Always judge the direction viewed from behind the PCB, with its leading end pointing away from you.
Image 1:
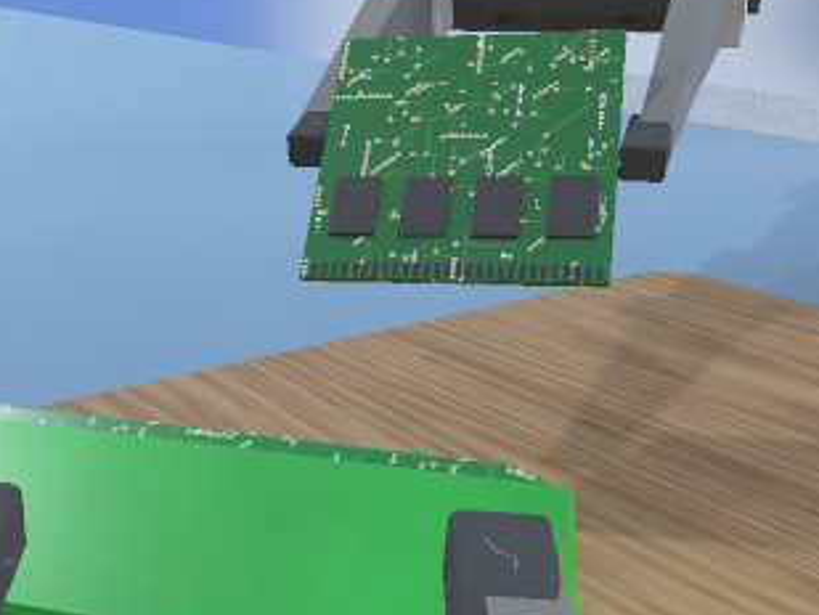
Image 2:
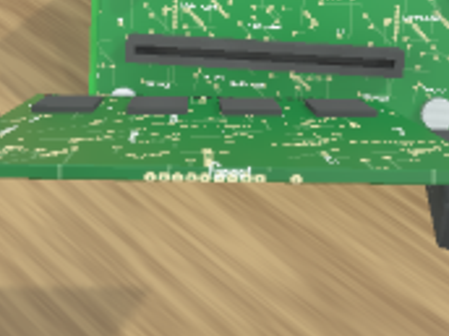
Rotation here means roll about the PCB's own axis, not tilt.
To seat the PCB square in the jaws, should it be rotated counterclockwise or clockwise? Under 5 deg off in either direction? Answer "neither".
neither

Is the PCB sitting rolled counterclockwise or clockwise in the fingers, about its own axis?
counterclockwise

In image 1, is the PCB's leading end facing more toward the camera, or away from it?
toward
